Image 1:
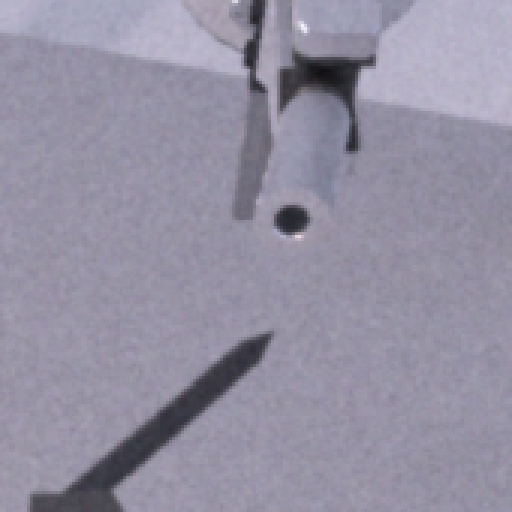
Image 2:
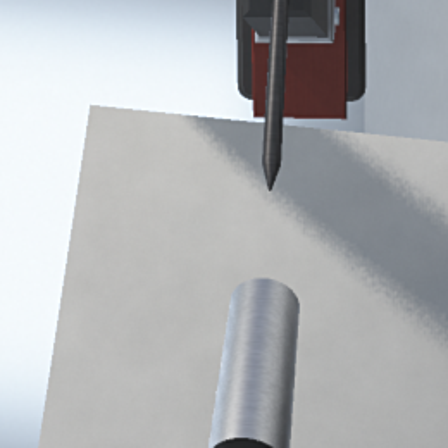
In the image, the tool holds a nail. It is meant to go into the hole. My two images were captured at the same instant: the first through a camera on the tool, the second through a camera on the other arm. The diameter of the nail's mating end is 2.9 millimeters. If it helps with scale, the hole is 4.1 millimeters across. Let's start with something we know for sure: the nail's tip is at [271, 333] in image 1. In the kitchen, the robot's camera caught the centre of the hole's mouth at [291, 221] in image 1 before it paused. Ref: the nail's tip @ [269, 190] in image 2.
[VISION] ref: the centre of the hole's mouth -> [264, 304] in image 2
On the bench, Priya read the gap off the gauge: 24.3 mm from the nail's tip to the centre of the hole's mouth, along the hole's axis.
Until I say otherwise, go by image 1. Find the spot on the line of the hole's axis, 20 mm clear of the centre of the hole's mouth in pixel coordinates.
[268, 318]
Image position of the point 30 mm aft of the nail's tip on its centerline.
[98, 481]
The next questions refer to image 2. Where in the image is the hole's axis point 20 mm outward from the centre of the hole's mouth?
[275, 205]
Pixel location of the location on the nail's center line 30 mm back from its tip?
[279, 28]
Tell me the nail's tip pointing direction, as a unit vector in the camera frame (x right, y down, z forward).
[-0.11, 0.77, -0.63]
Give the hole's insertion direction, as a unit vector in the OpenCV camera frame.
[-0.15, 0.45, -0.88]
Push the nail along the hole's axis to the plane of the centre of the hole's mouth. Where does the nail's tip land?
[255, 308]
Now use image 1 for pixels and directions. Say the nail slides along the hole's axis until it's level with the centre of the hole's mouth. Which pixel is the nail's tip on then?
[299, 213]
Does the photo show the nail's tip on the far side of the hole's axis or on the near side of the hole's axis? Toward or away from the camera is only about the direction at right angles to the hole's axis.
near side
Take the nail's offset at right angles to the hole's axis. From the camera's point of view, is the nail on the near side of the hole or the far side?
The near side.
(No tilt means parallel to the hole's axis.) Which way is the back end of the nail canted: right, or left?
It's canted left.
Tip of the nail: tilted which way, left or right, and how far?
24° to the right
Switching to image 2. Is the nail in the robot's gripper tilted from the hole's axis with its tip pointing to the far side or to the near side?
far side
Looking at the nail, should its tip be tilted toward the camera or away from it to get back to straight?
toward
